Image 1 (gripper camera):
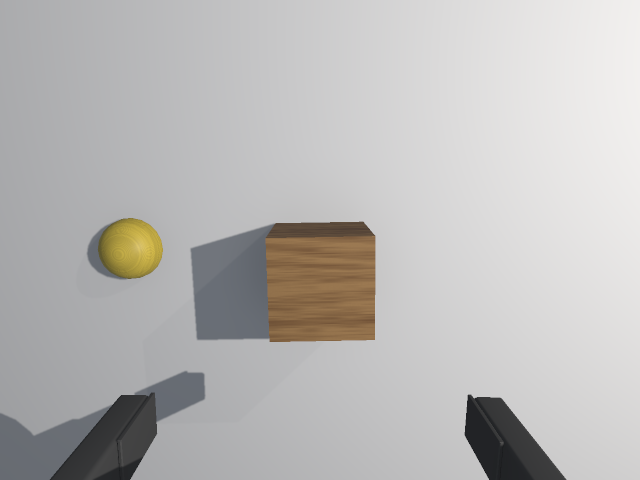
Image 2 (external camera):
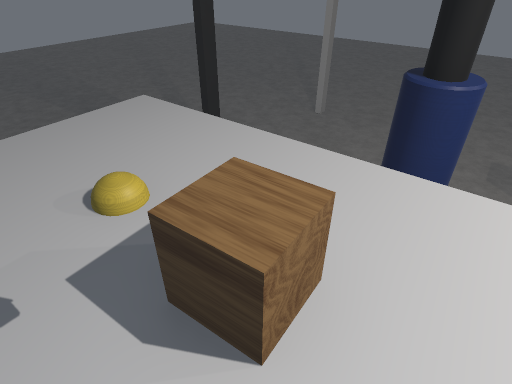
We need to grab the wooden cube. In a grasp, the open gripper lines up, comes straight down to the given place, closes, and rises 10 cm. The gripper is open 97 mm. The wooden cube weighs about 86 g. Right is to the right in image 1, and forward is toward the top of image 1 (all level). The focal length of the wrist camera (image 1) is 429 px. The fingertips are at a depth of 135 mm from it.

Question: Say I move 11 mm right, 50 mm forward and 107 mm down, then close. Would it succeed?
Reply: No.

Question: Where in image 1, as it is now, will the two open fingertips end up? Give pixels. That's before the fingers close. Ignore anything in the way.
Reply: (242, 213) and (422, 215)

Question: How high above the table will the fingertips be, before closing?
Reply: 23 mm
